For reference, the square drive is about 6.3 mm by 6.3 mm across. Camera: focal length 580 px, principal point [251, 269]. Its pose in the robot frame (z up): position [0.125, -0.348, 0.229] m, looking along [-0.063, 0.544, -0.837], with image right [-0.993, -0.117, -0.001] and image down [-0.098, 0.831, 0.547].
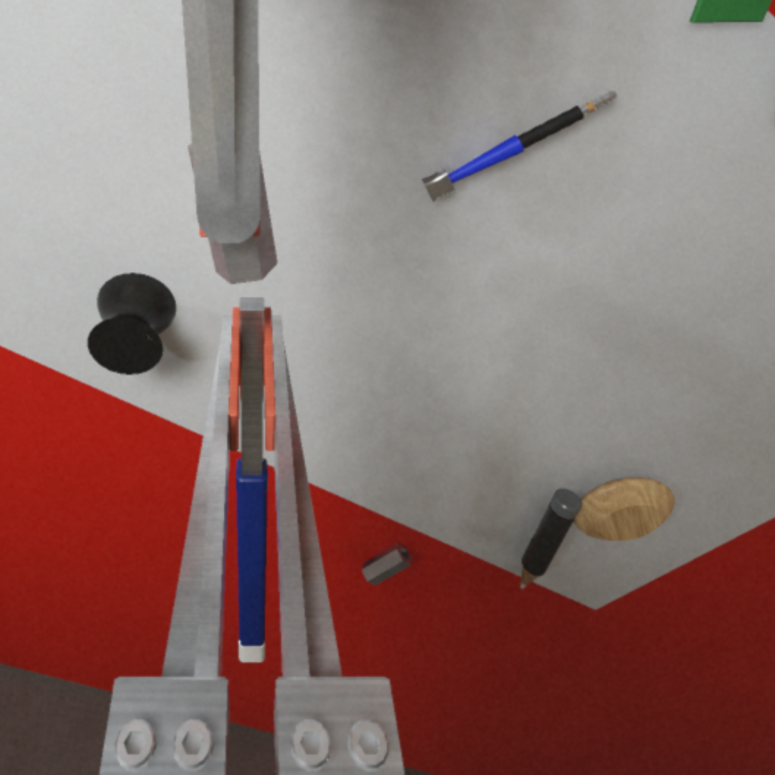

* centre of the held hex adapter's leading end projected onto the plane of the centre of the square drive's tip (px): [247, 305]
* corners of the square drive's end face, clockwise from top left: [239, 297], [264, 297], [264, 310], [239, 310]

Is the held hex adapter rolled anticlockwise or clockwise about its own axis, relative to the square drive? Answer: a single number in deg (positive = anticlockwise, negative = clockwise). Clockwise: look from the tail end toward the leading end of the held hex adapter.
0.0
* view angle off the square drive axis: 57.5°

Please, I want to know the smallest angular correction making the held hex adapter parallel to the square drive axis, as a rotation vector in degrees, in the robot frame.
[1, 1, -9]
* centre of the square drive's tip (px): [251, 303]

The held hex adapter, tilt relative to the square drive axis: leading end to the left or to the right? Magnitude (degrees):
9.3° right
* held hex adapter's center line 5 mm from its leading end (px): [243, 251]
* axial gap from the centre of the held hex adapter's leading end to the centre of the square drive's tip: 10.8 mm

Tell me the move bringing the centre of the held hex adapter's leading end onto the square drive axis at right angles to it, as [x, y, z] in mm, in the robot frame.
[-1.3, -0.1, -0.9]

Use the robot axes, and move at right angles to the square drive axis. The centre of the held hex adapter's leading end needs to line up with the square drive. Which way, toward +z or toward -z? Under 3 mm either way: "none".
none
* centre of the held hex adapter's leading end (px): [246, 268]

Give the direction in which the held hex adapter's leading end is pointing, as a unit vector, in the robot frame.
[-0.28, 0.96, 0.05]
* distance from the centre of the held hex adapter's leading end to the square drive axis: 1.5 mm
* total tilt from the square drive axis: 9.4°
